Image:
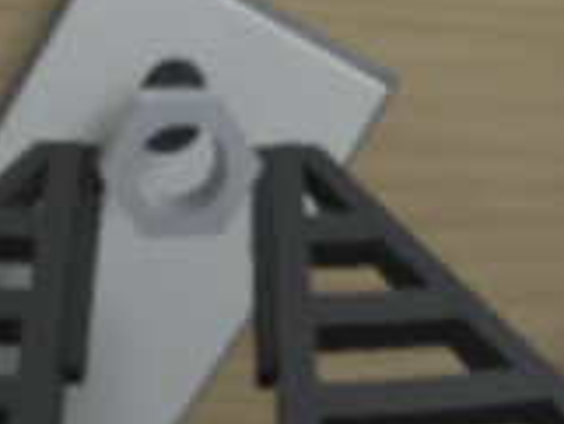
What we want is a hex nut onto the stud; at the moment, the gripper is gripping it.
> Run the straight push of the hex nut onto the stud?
No. Tilt the hex nut's tail end 11° left, pivoting on its leading end. Shift the hex nut 0.8 mm left and 3.2 mm up in the image. Then push it straight on.
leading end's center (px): [171, 153]
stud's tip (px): [165, 117]
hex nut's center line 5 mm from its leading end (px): [179, 165]
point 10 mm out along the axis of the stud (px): [158, 136]
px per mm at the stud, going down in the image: 9.8
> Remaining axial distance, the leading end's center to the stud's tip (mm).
Can't tell exactly when looking along the axis: roughly 0 to 6 mm. A side view would settle it.
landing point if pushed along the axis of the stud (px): [173, 148]
